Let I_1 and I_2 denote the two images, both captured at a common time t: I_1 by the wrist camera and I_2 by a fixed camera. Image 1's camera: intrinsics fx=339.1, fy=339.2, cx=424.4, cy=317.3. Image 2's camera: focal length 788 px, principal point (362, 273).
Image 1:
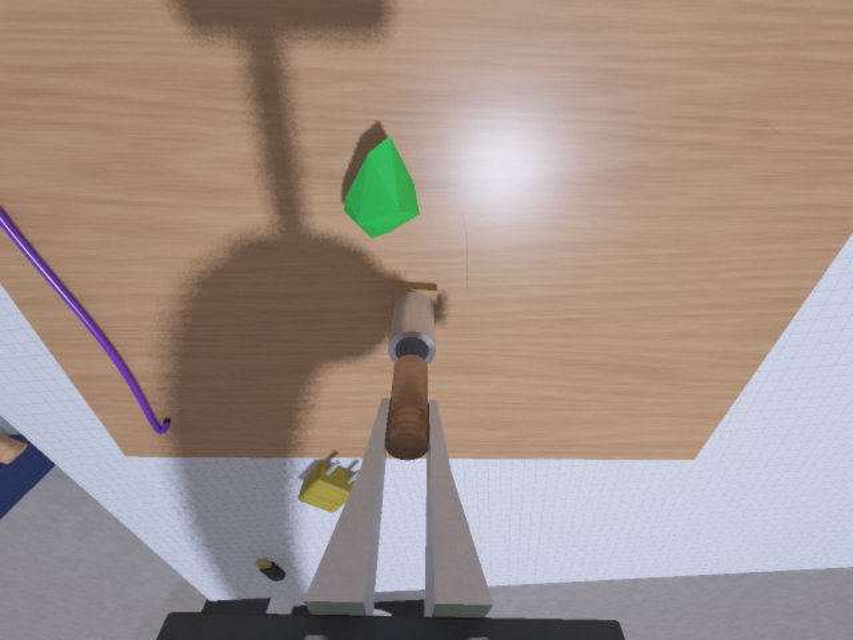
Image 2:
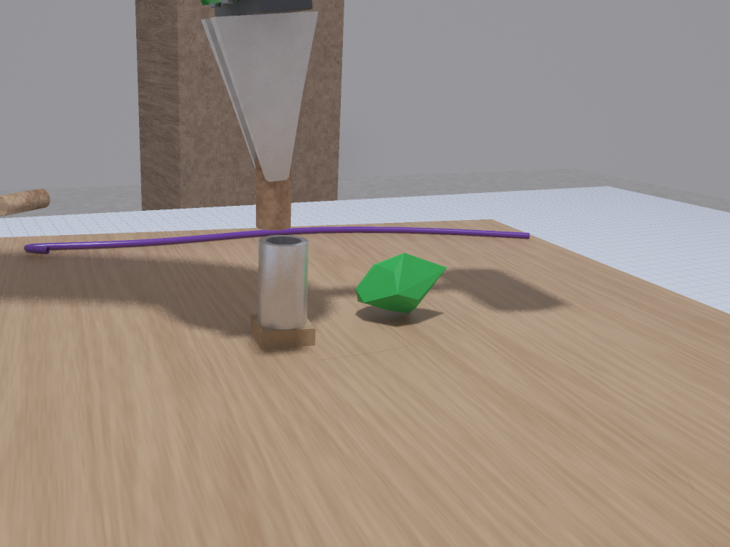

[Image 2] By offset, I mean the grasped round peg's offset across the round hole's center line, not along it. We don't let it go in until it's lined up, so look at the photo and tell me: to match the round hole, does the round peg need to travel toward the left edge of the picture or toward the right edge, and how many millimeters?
Toward the right edge, 4.5 mm
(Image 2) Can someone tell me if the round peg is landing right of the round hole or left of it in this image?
It's landing left of it.
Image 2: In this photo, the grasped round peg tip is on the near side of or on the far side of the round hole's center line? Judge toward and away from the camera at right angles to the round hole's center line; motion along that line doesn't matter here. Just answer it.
Near side
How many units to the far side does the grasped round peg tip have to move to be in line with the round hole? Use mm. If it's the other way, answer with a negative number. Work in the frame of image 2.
1.0
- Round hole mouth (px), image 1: (411, 350)
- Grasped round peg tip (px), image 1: (410, 367)
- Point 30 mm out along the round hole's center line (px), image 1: (409, 398)
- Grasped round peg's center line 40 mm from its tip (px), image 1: (407, 443)
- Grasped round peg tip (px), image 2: (273, 226)
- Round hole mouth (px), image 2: (283, 240)
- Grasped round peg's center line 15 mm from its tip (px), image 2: (273, 192)
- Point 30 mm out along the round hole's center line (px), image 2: (284, 172)
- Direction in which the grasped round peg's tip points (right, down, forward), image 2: [-0.03, 0.96, 0.27]
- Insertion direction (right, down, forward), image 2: [-0.04, 0.96, 0.27]
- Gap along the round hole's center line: 6.4 mm
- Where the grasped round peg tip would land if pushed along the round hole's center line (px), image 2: (273, 240)
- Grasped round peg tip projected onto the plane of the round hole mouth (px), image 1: (411, 358)
